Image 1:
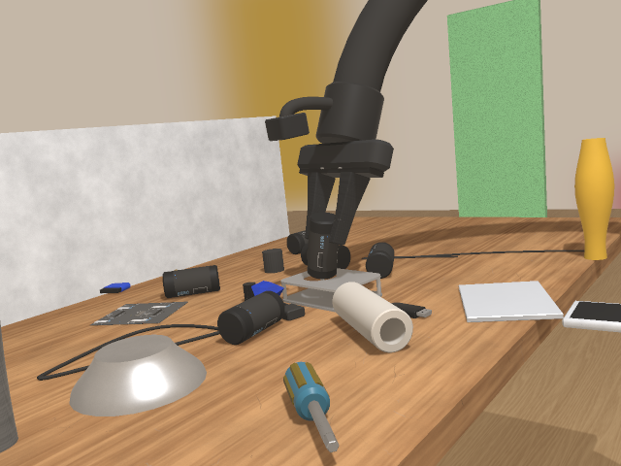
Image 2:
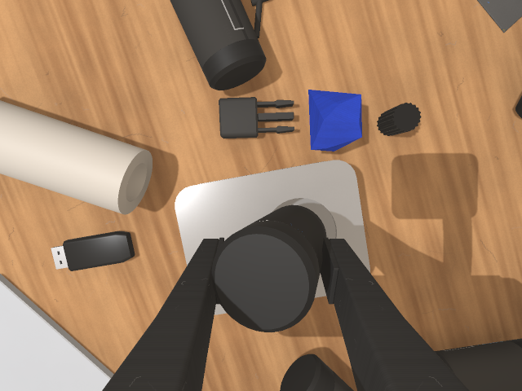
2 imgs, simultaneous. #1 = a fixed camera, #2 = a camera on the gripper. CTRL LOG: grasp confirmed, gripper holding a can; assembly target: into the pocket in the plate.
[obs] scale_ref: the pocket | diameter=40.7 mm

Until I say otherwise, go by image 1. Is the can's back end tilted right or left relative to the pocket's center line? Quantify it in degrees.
8° right

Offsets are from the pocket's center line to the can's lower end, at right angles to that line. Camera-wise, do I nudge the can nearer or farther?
farther

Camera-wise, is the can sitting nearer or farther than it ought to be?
nearer

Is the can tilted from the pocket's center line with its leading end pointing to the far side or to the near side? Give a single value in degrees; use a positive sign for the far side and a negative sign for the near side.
13

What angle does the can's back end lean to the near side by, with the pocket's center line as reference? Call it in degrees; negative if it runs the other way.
13
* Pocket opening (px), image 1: (320, 276)
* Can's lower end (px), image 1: (321, 273)
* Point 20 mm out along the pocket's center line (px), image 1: (318, 259)
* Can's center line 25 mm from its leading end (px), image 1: (322, 254)
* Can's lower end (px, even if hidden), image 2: (294, 236)
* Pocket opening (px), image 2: (300, 234)
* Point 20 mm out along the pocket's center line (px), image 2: (306, 242)
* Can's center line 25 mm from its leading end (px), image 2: (286, 247)
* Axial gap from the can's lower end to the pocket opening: 4.2 mm
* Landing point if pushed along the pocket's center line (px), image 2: (293, 234)
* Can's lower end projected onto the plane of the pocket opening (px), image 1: (322, 276)

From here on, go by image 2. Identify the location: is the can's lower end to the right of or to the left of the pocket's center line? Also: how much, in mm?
4.0 mm left

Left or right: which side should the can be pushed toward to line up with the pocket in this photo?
right
